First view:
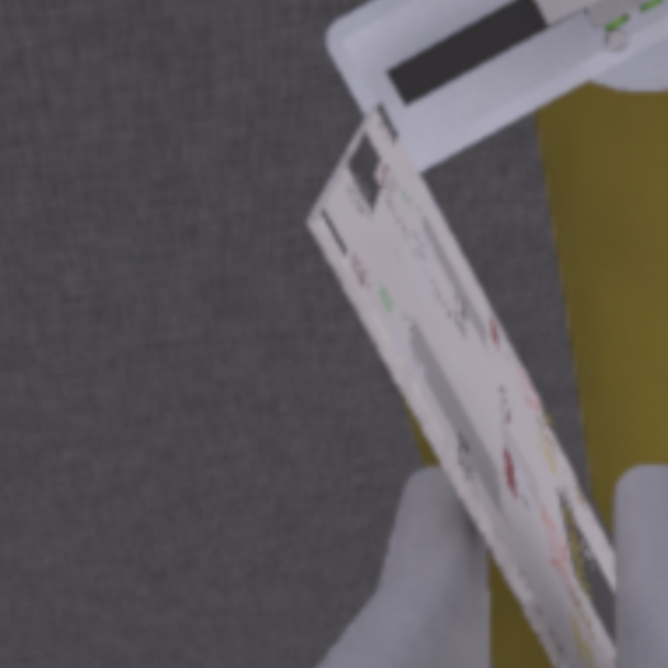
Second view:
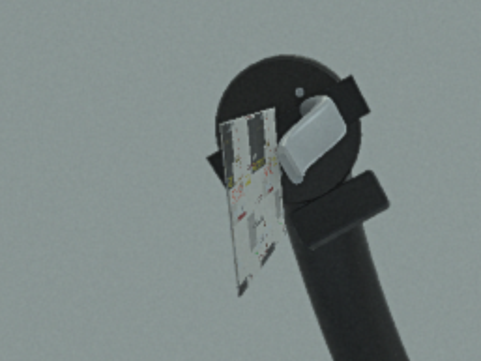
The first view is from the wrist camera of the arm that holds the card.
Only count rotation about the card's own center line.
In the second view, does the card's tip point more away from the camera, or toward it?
Toward
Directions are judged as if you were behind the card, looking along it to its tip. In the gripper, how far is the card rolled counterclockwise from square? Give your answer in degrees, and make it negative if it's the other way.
+26
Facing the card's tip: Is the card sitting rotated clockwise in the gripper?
Yes
